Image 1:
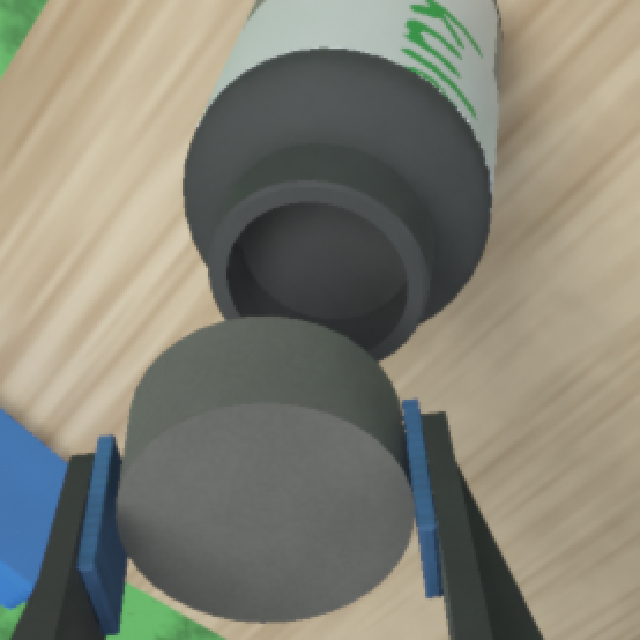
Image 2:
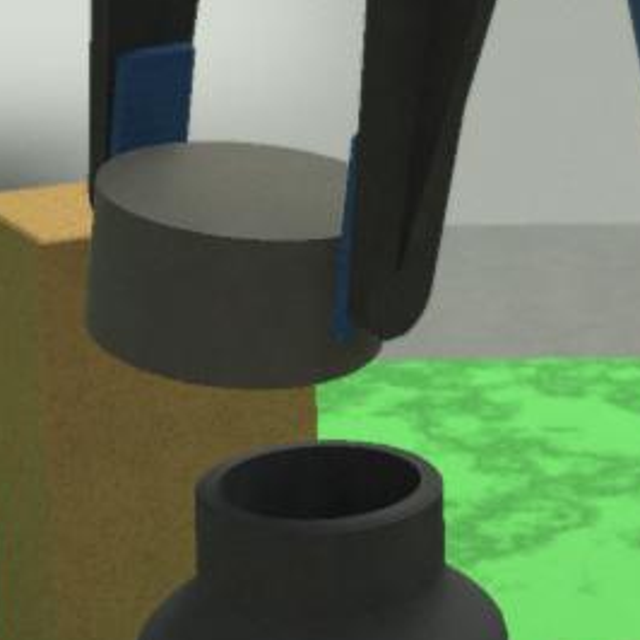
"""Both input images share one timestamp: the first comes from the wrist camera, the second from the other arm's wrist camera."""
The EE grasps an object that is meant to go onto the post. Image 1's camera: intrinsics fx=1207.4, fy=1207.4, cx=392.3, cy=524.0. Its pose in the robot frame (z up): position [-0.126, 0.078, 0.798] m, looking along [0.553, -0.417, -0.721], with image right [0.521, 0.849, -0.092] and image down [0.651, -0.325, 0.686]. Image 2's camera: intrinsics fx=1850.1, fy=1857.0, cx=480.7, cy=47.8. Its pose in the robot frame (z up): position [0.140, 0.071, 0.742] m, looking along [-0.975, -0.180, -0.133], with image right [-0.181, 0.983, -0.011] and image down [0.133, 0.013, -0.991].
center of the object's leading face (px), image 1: (267, 430)
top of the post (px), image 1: (317, 285)
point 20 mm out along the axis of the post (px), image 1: (294, 375)
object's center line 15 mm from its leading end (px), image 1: (267, 510)
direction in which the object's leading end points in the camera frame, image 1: [-0.07, -0.68, 0.73]
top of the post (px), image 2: (319, 480)
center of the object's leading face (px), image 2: (235, 327)
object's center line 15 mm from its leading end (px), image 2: (247, 204)
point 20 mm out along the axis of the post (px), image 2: (315, 316)
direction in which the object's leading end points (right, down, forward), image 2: [-0.12, 0.97, 0.23]
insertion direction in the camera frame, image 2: [0.01, 0.99, 0.13]
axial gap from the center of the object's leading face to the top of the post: 19.9 mm
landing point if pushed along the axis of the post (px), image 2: (240, 494)
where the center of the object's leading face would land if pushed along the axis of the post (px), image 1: (291, 339)
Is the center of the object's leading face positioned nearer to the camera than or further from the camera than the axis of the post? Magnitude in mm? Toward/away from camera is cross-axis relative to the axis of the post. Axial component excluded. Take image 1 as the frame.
further, 9.6 mm
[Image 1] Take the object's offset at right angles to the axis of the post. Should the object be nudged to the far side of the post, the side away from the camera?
No
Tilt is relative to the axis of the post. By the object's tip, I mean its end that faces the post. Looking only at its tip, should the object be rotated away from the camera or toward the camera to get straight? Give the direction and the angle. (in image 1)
Toward the camera, 3°
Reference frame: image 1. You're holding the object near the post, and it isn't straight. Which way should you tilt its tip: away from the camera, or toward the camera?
toward
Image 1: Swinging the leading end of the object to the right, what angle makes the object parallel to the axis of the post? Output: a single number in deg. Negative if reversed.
9
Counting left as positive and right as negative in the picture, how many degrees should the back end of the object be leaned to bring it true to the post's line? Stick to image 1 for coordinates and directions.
9°
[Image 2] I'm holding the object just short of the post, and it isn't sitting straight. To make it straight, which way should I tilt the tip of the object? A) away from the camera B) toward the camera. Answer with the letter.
B
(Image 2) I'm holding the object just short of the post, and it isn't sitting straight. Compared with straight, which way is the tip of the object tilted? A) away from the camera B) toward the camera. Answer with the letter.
A
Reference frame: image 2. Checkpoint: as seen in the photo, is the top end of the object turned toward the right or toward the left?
right
